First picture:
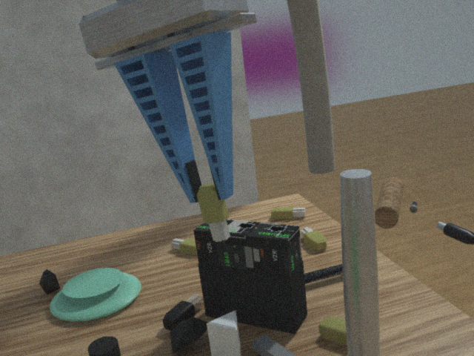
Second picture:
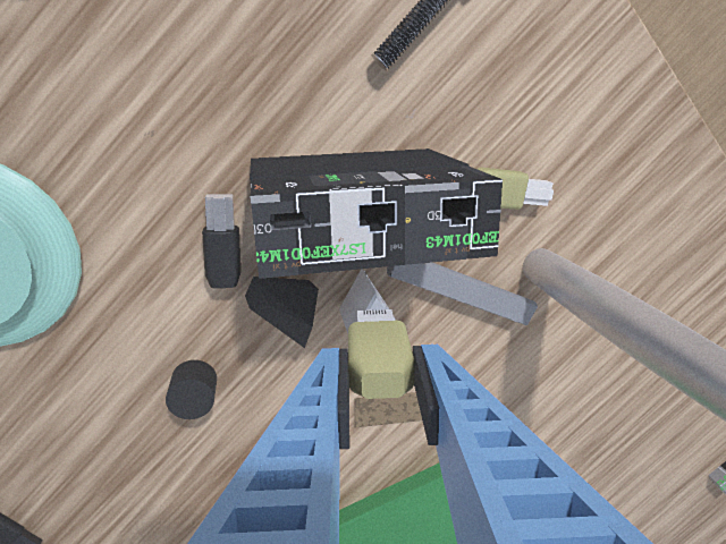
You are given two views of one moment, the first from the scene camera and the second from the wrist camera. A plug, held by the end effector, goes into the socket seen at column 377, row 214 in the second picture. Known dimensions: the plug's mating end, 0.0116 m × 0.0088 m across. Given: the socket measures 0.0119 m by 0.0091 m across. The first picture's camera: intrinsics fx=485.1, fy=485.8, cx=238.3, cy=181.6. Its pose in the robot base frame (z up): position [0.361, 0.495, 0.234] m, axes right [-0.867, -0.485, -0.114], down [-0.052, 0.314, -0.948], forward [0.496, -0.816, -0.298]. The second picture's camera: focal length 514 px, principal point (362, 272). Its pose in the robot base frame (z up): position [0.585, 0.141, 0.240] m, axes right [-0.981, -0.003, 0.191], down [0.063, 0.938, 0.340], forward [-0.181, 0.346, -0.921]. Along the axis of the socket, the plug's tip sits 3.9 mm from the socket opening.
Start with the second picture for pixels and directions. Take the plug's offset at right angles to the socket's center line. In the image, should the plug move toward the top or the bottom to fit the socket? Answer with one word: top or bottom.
top
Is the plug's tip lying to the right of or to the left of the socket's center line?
Left
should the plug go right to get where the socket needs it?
yes
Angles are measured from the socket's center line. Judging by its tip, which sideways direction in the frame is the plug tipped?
Right
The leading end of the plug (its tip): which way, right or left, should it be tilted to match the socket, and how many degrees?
Left, 9°
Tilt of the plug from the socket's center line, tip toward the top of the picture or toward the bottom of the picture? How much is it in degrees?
1 degree down
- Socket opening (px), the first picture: (246, 225)
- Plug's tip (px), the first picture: (221, 238)
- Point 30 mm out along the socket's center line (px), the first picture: (242, 190)
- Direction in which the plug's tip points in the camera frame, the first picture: [0.24, 0.95, 0.19]
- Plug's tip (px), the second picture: (374, 318)
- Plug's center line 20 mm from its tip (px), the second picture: (378, 345)
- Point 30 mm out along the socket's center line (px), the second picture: (401, 240)
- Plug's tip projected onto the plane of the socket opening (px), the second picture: (372, 313)
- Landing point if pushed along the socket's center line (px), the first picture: (222, 243)
